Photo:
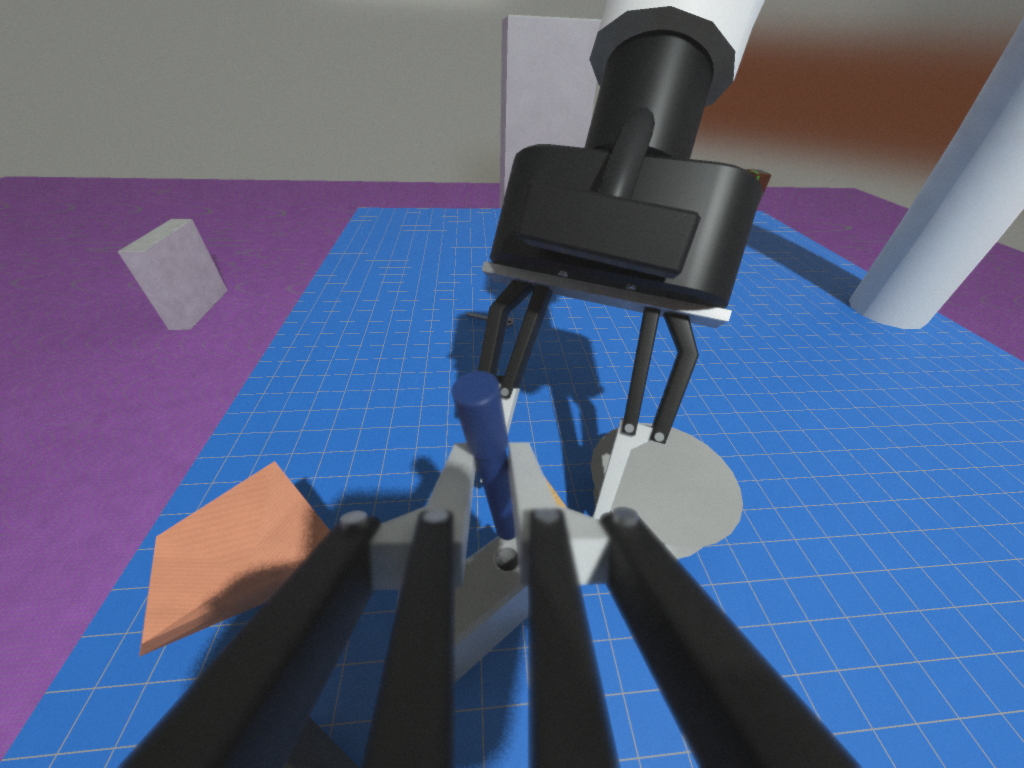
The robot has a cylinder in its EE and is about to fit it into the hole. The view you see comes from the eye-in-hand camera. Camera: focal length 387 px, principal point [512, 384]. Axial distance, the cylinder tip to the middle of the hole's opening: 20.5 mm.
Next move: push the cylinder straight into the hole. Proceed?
Not yet. Swing the cylinder's upper end 7 deg right and 5 deg to the far side, pivoting on its tip. Move the cylinder 2.9 mm to the near side. Then slide it straight in.
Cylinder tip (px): [507, 528]
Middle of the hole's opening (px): [507, 557]
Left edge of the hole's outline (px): [495, 557]
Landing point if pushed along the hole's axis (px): [506, 551]
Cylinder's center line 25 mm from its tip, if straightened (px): [509, 494]
